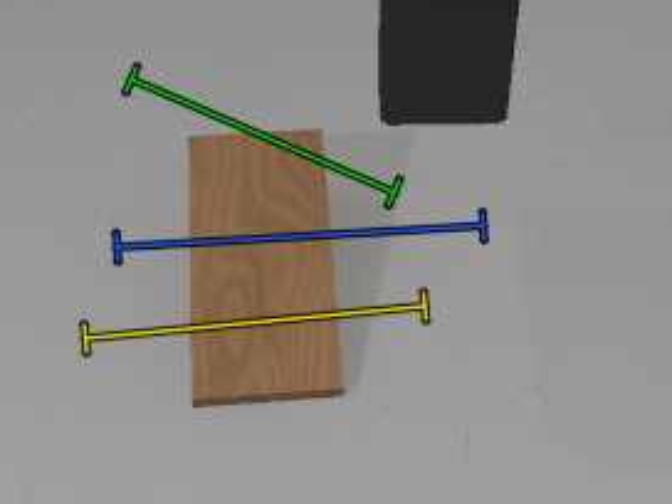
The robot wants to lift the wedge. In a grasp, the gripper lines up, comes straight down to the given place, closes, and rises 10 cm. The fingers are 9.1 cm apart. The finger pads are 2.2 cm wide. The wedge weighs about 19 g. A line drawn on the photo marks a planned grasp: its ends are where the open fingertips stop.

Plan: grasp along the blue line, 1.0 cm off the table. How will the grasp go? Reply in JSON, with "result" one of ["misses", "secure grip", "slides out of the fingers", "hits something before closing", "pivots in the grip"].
{"result": "secure grip"}
